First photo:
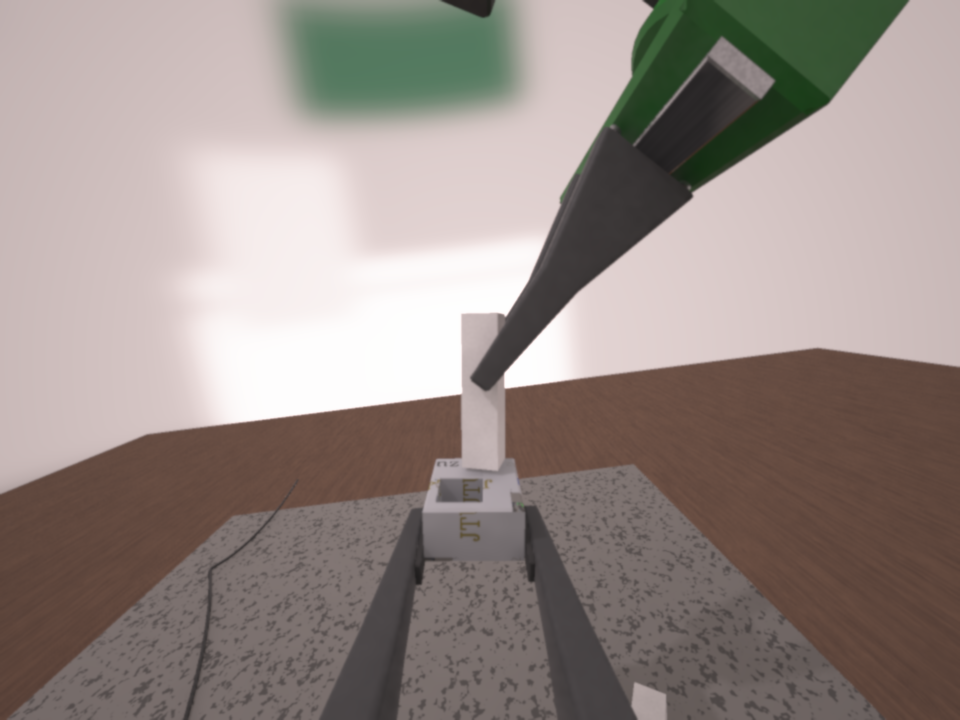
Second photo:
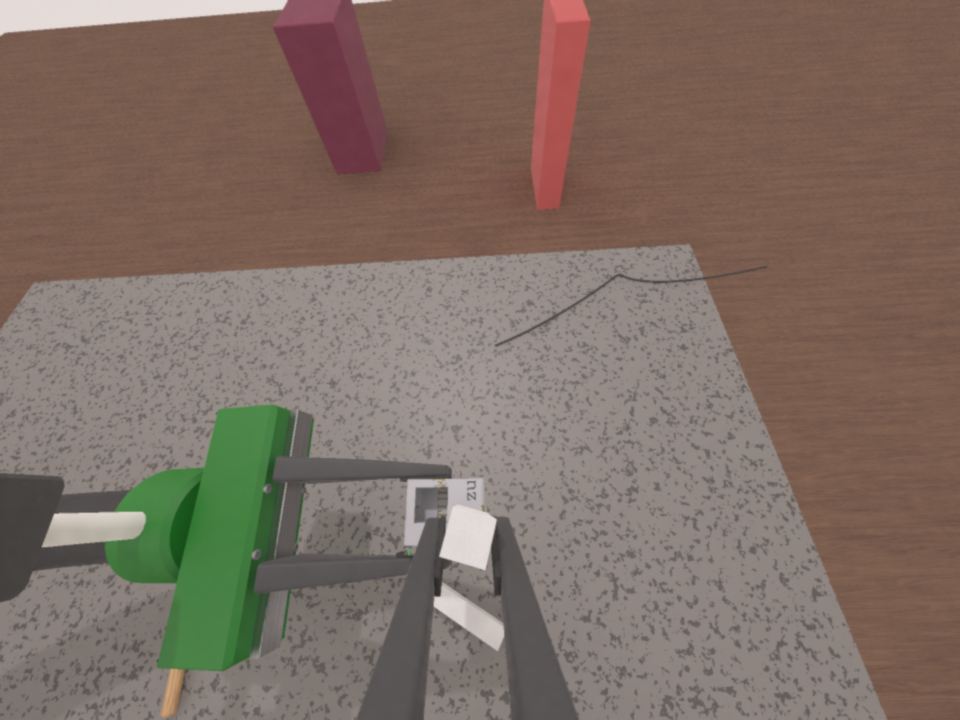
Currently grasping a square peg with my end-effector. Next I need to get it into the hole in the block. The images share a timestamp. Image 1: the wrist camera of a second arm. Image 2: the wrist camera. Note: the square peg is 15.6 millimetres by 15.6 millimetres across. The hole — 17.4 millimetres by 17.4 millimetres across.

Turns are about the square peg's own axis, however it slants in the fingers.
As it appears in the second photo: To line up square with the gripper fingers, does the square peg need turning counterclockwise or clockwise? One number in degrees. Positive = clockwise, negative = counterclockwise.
-15
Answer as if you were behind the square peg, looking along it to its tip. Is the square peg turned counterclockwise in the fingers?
no
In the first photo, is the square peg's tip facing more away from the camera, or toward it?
away
